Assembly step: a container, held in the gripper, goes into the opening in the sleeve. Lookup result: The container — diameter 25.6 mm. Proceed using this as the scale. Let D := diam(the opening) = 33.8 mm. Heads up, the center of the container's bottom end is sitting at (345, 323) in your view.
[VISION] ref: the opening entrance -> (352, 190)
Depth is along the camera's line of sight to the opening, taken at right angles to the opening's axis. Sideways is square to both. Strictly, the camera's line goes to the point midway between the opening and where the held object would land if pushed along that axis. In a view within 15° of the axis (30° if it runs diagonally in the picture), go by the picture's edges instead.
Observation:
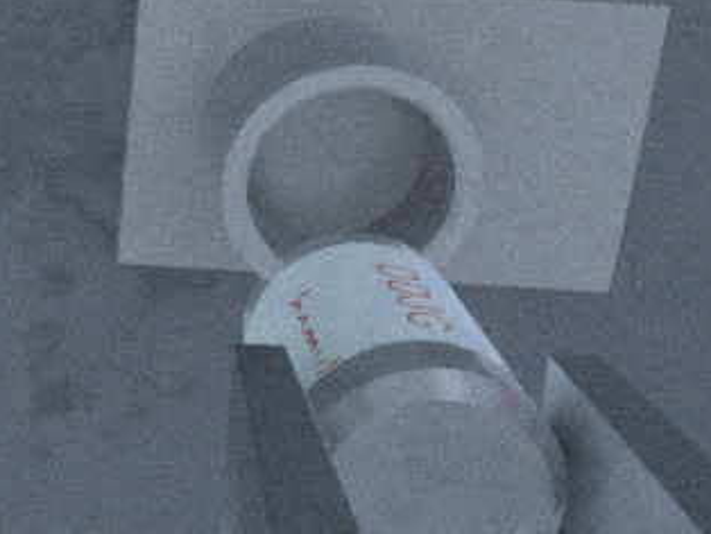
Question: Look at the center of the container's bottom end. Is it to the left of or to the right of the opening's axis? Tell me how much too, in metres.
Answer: Left, 0.0093 m

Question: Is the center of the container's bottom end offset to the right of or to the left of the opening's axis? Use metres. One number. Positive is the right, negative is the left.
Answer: -0.0093

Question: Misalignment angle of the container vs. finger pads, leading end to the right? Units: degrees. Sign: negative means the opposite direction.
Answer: 1.3

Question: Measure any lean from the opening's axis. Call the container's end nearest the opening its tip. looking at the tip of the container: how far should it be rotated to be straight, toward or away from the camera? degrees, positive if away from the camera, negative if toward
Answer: -4.7°

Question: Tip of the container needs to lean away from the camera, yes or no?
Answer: No

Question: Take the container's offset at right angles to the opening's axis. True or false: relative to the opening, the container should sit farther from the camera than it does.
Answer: True

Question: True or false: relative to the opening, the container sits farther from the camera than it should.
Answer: False

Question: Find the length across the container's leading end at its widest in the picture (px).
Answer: 178 px

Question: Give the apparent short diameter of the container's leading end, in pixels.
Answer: 161 px

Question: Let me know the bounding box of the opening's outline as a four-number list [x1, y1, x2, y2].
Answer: [248, 92, 458, 283]

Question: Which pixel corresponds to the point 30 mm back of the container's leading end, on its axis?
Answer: (418, 473)

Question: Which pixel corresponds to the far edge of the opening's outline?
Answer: (394, 272)

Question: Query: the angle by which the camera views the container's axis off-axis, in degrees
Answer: 29.9°

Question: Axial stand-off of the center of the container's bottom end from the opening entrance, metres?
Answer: 0.0442 m

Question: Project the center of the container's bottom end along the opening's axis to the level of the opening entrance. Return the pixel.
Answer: (277, 171)

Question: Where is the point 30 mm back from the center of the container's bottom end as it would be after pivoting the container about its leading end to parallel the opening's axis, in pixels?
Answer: (422, 495)
